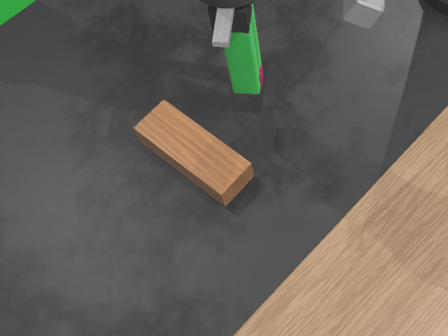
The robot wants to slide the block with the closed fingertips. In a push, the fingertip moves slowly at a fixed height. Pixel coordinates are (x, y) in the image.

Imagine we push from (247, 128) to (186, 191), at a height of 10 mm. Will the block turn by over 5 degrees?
Yes
